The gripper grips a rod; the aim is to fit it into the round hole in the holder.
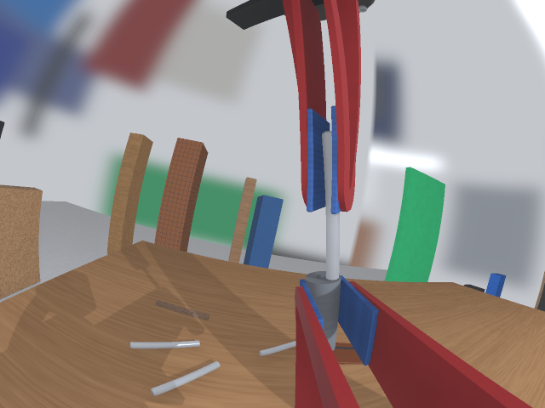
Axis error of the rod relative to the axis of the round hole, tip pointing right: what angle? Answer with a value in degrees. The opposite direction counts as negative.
0.1

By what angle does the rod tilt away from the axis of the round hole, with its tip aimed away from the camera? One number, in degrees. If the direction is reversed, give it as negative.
1.5

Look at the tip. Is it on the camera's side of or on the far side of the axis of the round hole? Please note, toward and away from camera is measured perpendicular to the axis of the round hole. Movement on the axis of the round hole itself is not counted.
camera's side

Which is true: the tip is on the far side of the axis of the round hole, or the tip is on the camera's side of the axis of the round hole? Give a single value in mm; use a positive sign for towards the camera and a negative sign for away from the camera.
2.4
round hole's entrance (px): [323, 277]
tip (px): [332, 278]
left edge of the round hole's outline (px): [316, 277]
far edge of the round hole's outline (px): [323, 274]
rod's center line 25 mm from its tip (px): [332, 214]
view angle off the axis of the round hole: 68.4 degrees

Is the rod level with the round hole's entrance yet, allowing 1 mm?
yes
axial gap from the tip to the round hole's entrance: 0.2 mm
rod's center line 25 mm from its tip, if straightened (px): [332, 214]
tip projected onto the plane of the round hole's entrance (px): [332, 279]
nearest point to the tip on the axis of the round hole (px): [323, 276]
